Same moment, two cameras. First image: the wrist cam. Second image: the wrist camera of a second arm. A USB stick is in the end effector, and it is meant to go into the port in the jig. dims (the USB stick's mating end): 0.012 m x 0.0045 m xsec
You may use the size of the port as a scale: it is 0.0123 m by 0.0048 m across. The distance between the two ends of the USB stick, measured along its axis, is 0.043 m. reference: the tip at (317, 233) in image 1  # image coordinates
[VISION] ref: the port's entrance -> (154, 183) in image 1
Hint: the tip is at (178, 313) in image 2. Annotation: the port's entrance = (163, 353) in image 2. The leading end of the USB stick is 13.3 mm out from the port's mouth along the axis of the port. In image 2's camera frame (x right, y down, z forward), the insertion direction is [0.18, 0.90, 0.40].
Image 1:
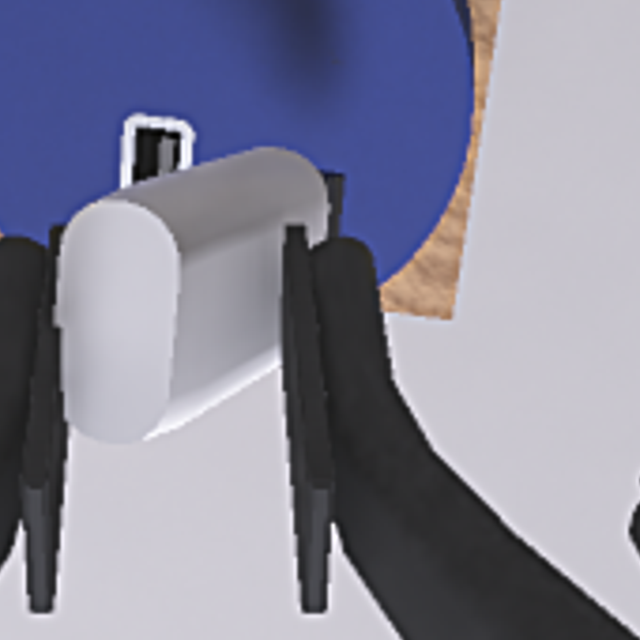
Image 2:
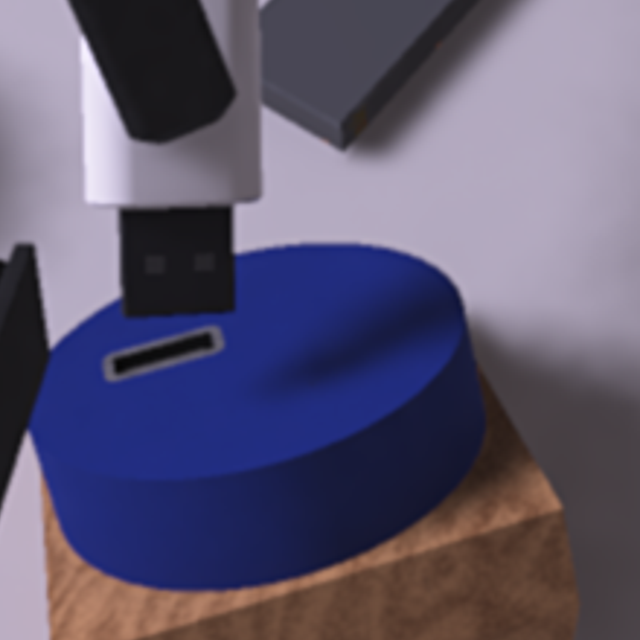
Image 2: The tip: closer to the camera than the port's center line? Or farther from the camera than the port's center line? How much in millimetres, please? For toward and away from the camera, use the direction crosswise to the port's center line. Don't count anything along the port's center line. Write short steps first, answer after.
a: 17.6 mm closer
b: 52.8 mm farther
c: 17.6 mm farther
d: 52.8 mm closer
Image 2: tip at (178, 313), port at (163, 353)
Image 1: tip at (317, 233), port at (154, 183)
Let g be the gap along the axis, d the offset away from image 2's camera, and s the offset to the right in image 2
s ≈ 2.8 mm
In image 2 it looks 3.7 mm out along the axis: 0.89 g + 0.46 d = 3.7
In image 1 it looks 15.9 mm across the axis (right is positive): -0.95 d - 0.3 s = 15.9
Solving: g = 13.3 mm, d = -17.6 mm
So: a
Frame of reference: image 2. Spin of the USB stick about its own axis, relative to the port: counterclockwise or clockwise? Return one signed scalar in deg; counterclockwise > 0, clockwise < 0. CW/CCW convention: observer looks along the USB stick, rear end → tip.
+3
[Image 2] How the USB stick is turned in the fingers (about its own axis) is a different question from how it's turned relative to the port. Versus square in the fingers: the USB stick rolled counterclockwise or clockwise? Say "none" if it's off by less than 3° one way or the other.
Clockwise
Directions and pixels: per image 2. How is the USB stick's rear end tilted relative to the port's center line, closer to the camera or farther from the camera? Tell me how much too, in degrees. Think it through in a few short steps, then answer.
If it were straight, the USB stick would be seen about 64° from end-on
It's seen about 81° from end-on
Its rear end leans 81 - 64 = 17° farther from the camera, so its tip points closer to the camera
So: Farther, 17°
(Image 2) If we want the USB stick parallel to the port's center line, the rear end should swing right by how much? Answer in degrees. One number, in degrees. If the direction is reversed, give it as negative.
-14
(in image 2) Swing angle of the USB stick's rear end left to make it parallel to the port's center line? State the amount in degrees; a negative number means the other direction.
+14
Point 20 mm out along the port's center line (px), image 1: (118, 270)
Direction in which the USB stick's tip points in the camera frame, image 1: [0.41, -0.11, 0.91]
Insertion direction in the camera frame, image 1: [0.15, -0.38, 0.91]
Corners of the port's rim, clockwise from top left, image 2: (112, 358), (210, 330), (215, 348), (114, 376)
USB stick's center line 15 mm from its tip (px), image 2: (175, 175)
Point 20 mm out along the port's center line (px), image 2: (121, 205)
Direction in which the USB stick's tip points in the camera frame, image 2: [0.01, 1.00, 0.07]
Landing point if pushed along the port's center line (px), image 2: (206, 416)
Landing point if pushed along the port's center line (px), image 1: (328, 176)
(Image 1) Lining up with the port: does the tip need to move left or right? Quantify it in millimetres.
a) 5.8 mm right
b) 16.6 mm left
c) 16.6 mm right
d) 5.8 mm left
b
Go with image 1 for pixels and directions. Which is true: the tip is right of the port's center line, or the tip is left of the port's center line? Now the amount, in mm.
Right, 16.6 mm
